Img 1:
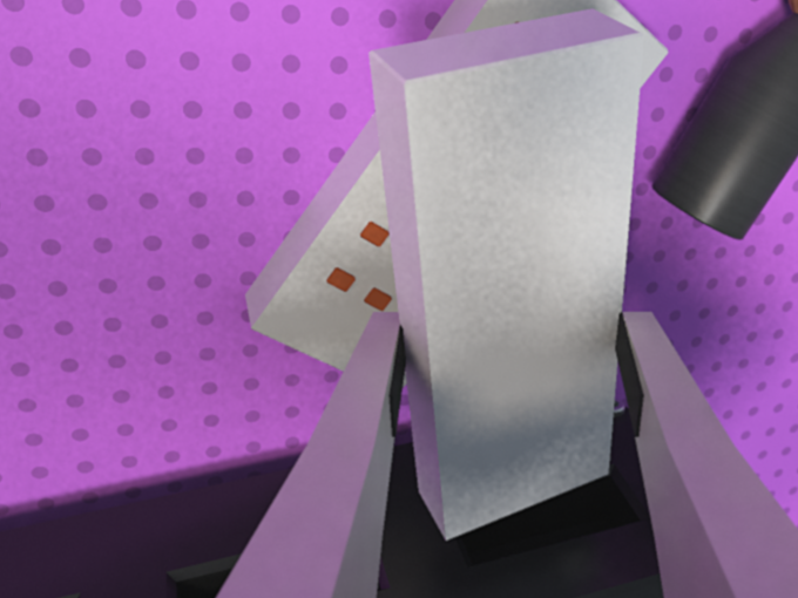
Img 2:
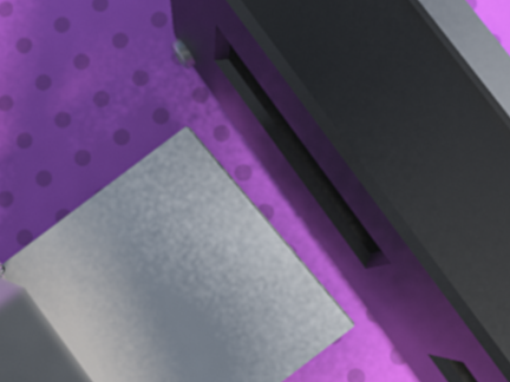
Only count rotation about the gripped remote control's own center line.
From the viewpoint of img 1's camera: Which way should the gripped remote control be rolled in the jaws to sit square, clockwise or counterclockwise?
clockwise

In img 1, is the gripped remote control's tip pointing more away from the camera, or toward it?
away

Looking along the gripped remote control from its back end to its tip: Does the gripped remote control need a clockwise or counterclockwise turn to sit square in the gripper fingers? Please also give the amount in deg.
26 degrees clockwise

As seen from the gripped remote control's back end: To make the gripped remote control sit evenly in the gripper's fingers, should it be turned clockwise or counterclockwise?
clockwise

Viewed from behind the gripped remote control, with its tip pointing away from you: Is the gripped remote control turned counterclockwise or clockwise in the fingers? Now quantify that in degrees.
26 degrees counterclockwise
